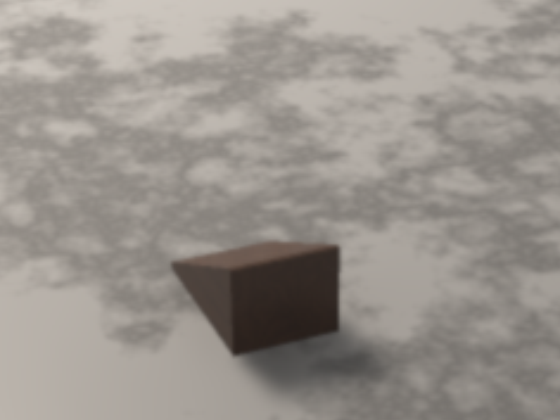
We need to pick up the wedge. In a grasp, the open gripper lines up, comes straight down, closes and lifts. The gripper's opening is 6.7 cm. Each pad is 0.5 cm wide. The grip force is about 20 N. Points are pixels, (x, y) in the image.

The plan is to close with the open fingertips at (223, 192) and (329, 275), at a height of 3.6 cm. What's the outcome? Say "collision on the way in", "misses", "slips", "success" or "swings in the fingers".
misses
